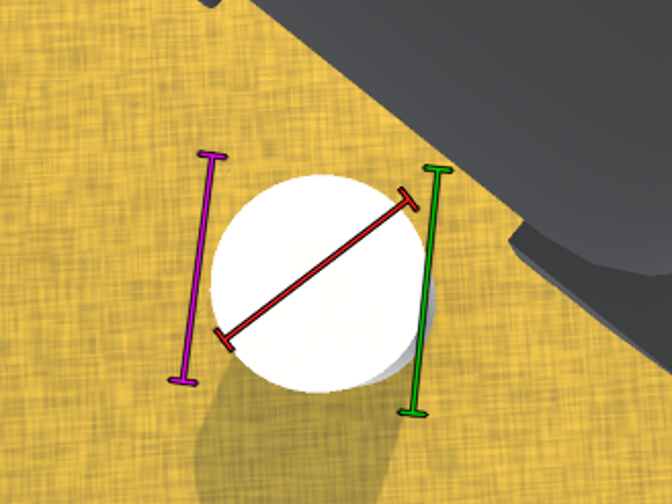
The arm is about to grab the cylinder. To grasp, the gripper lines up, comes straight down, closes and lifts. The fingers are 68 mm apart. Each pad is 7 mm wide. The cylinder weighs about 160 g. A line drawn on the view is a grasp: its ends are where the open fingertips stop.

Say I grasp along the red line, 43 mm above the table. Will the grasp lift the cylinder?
Yes.
